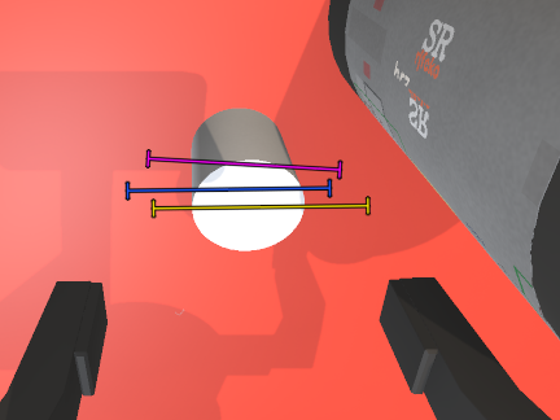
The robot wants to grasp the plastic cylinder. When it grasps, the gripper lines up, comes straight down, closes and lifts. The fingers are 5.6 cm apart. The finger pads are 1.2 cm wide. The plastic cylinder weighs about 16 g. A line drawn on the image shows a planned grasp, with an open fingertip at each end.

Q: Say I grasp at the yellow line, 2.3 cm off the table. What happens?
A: It's held firmly, and lifts cleanly.
